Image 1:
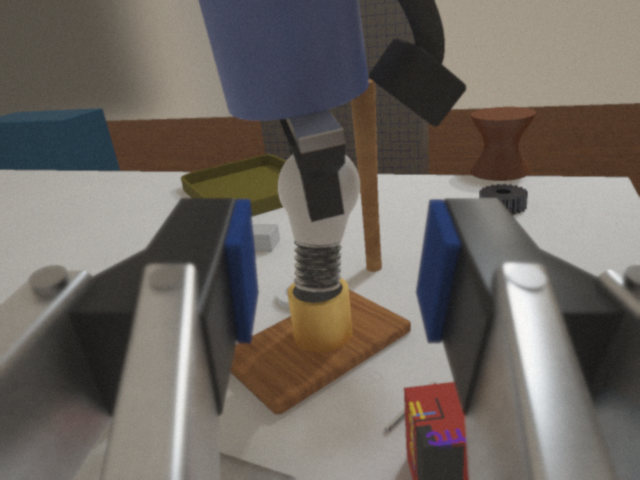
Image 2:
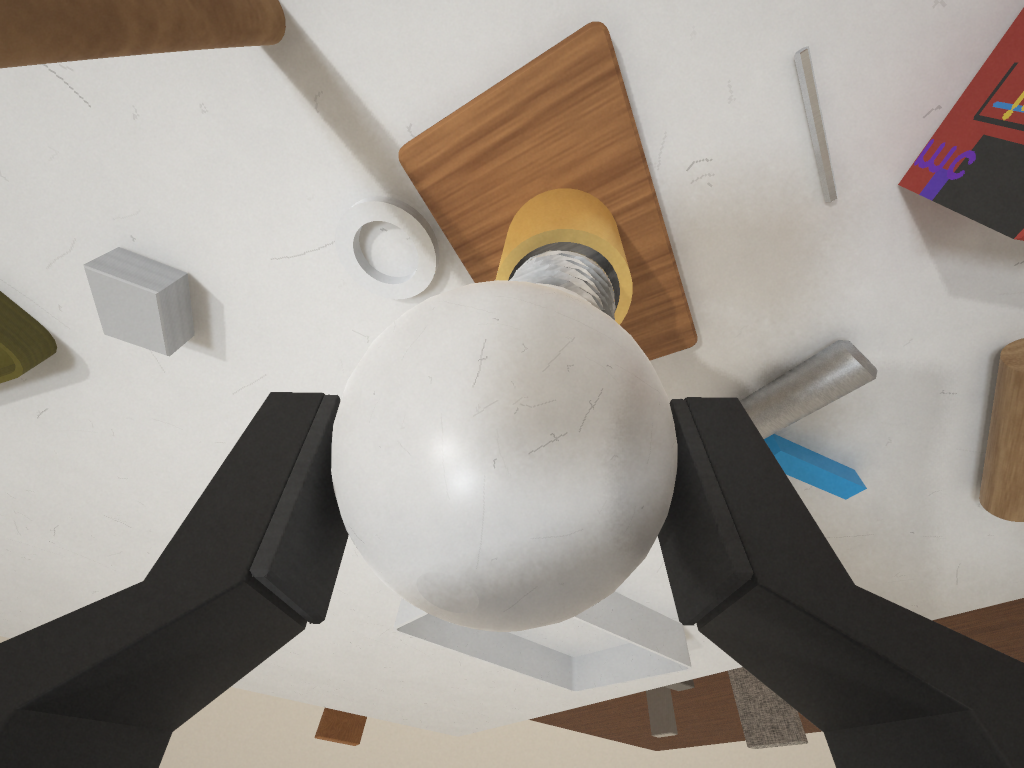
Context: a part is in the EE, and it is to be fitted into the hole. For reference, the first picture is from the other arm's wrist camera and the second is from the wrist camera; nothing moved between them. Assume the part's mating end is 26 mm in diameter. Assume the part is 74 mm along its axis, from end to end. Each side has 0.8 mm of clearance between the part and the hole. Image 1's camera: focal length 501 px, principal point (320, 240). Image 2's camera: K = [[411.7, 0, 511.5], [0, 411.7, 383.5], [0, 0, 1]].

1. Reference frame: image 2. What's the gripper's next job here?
Swing the part's rear end 8 degrees right and 9 degrees to the far side, pivoting on its leading end. Then guide it straight in.
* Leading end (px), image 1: (317, 284)
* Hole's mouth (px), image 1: (317, 289)
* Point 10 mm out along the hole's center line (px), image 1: (315, 273)
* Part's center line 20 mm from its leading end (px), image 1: (317, 249)
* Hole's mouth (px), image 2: (561, 297)
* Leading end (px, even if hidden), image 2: (561, 302)
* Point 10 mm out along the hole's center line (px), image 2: (562, 319)
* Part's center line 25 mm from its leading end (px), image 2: (542, 349)
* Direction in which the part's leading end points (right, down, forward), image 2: [0.24, -0.52, 0.82]
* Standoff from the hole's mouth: 2.7 mm
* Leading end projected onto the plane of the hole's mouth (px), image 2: (561, 296)
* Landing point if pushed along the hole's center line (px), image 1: (317, 288)
